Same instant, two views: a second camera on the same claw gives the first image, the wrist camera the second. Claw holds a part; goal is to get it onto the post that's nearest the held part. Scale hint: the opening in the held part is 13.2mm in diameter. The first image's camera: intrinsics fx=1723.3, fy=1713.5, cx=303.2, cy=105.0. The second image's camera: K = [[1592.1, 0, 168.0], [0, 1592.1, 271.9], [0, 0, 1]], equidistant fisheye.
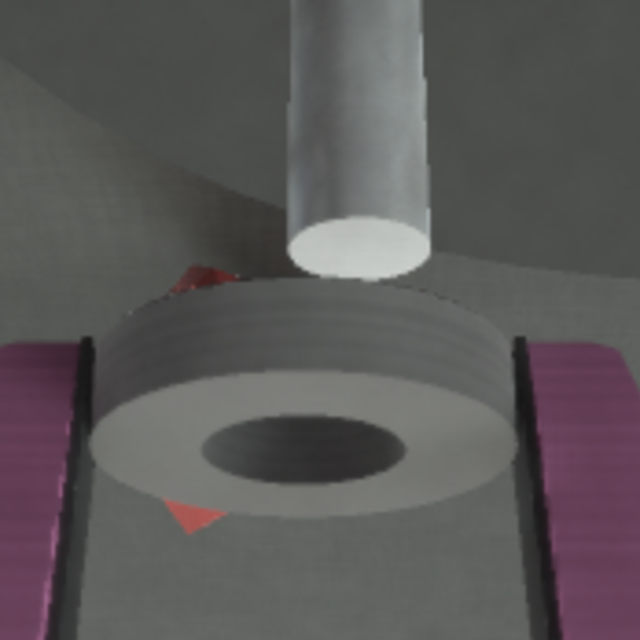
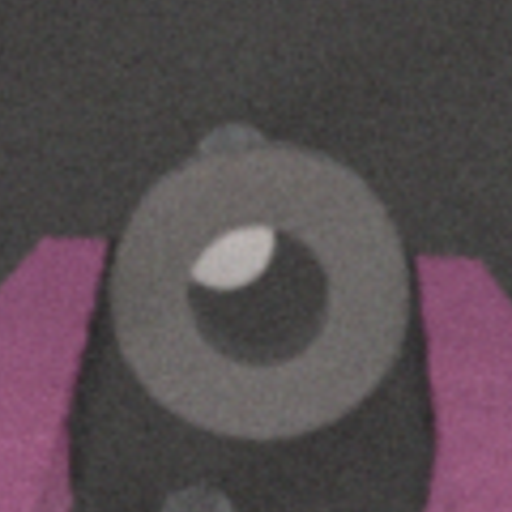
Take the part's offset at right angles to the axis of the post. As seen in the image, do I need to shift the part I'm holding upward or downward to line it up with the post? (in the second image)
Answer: upward
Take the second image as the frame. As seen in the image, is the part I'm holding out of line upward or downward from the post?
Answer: downward
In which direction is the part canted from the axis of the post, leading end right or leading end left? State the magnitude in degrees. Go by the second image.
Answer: 0 deg
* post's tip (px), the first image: (359, 250)
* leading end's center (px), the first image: (303, 362)
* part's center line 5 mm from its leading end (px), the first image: (303, 434)
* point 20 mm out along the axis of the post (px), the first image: (365, 531)
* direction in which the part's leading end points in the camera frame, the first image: [0.00, -0.86, 0.51]
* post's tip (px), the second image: (223, 240)
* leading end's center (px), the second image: (260, 281)
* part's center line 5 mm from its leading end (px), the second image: (259, 294)
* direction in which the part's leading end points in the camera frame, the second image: [0.07, -0.25, 0.97]
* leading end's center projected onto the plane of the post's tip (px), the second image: (261, 258)
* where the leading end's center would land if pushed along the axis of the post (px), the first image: (303, 239)
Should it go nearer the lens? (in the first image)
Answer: No
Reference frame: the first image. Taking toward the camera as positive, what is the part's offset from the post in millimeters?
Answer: 1.8 mm
